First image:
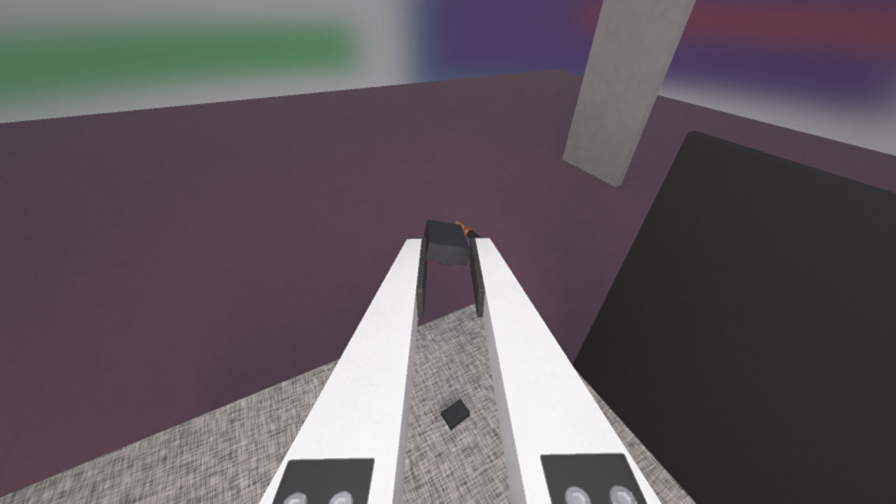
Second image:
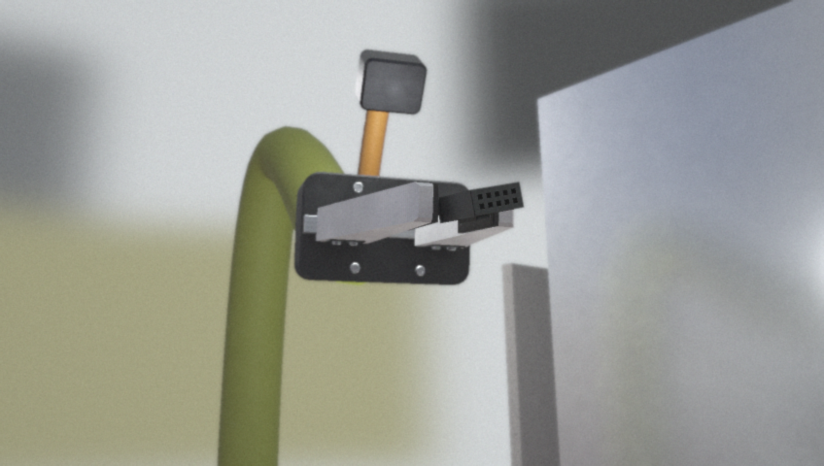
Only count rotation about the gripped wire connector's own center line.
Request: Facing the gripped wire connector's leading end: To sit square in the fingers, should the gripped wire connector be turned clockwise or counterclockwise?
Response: Clockwise

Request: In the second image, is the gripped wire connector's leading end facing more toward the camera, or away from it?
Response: Toward

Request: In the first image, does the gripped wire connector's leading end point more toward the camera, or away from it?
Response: Away
